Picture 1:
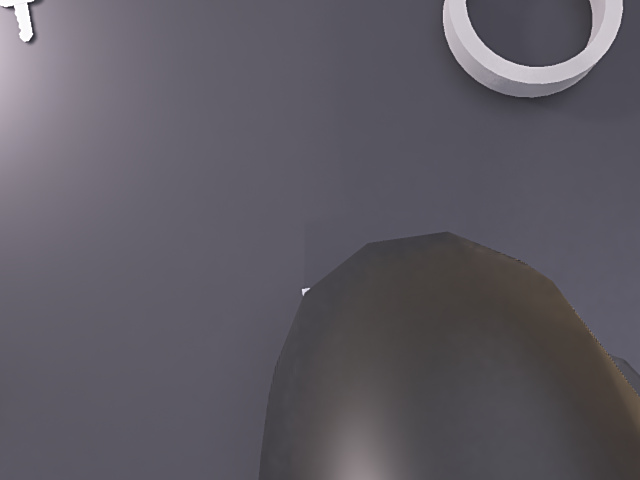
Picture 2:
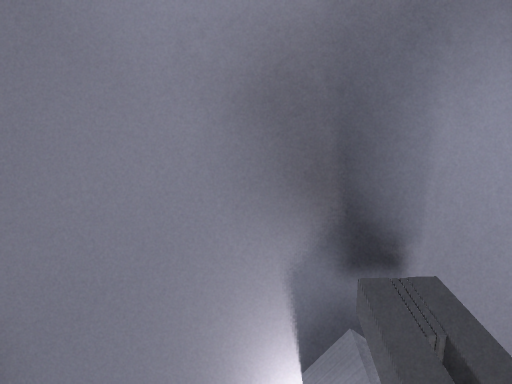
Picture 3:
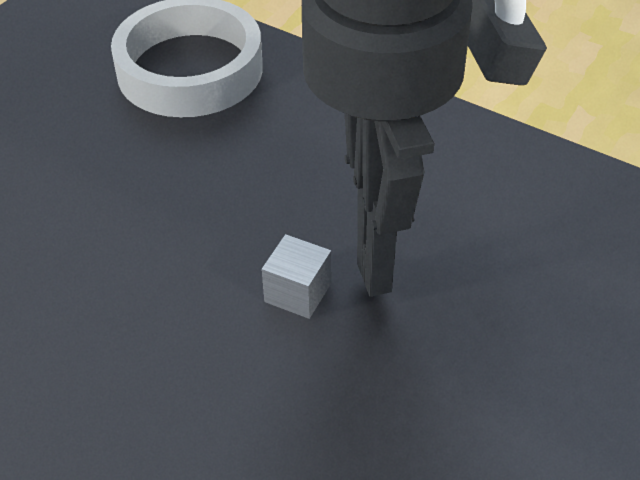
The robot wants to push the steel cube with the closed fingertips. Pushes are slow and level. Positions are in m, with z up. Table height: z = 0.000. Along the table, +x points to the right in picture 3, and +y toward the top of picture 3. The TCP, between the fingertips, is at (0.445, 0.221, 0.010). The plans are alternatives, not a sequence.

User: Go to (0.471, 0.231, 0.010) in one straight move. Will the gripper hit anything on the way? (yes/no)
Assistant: no

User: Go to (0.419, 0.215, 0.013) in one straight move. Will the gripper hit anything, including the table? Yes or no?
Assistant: Yes

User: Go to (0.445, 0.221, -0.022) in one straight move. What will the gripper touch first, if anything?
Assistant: The table

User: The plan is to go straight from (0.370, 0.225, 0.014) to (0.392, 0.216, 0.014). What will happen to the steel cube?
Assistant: It slides, and turns counterclockwise by about 30° (seen from above).

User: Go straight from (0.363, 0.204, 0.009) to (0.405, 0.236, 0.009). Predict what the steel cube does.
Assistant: It slides, and turns clockwise by about 50° (seen from above).

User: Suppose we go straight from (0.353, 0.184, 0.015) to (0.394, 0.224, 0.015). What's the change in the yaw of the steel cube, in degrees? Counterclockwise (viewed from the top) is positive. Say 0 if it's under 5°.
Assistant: -28

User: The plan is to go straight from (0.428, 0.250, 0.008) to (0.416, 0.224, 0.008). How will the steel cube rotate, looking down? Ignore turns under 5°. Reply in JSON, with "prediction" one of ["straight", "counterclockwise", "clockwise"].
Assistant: {"prediction": "clockwise"}

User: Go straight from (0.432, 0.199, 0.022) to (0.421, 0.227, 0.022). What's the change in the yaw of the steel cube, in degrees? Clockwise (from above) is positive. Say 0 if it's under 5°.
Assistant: -32
